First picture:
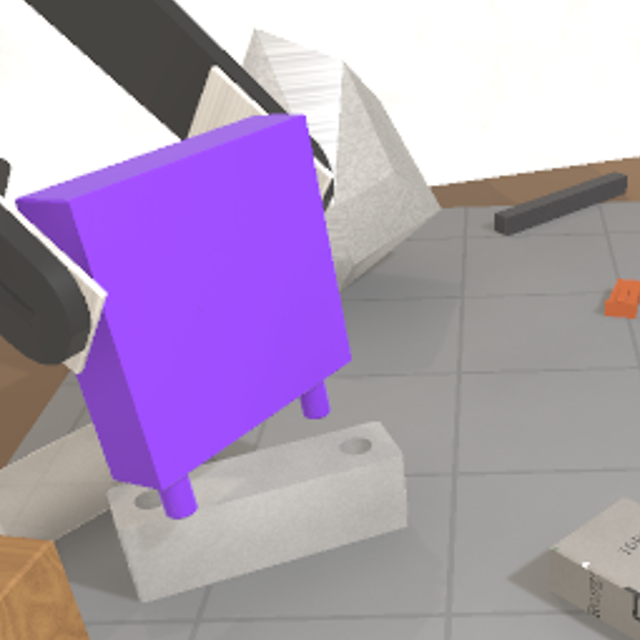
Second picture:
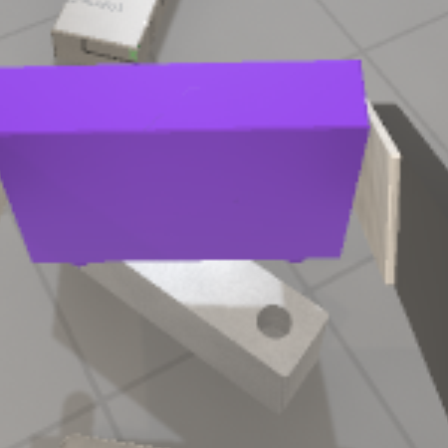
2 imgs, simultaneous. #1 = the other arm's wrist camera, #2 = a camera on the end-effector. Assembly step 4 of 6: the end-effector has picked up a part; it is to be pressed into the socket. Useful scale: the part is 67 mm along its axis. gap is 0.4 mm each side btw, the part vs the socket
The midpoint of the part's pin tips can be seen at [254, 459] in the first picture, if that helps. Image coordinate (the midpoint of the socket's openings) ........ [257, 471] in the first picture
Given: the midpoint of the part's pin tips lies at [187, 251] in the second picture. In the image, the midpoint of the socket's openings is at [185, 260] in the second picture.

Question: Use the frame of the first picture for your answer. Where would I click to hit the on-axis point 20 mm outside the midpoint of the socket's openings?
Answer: [241, 395]

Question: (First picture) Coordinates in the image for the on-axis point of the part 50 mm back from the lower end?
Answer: [197, 240]

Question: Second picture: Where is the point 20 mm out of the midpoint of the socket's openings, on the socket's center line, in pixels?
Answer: [186, 213]

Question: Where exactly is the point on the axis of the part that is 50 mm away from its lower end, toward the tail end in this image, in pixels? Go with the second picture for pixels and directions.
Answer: [179, 143]

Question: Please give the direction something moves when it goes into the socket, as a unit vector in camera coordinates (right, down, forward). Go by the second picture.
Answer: [0.00, 0.70, 0.72]

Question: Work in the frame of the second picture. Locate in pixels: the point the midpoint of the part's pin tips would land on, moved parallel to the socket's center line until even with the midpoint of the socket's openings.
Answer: [186, 259]

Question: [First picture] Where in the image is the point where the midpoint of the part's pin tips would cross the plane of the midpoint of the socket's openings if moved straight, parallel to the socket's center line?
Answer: [257, 472]

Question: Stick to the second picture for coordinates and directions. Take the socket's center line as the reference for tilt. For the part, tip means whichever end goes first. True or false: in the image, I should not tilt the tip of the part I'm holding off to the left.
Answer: False

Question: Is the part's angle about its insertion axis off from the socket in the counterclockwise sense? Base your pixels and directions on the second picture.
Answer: Yes.

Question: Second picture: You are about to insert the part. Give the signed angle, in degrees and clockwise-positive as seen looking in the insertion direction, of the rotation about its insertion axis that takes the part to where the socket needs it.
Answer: +37°

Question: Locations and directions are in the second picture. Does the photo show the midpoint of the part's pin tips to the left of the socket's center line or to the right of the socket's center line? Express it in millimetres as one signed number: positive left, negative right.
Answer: -0.2

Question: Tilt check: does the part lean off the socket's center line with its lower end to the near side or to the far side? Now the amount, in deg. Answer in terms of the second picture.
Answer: Far side, 6 deg

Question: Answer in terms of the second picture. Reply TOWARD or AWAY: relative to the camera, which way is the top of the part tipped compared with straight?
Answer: TOWARD

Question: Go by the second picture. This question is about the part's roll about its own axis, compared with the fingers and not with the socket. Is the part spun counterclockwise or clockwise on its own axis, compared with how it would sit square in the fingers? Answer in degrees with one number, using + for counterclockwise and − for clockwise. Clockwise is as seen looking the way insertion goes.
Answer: 0
